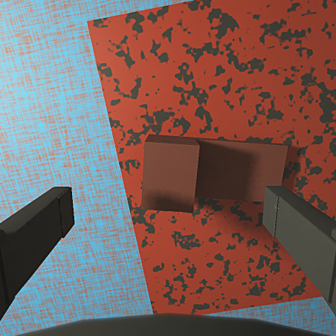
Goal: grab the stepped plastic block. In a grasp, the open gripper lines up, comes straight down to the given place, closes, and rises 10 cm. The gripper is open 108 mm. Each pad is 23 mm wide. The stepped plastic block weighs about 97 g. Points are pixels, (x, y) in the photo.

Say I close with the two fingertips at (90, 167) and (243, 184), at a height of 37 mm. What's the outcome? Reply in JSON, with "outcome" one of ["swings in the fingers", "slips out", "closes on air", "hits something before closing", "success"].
{"outcome": "success"}
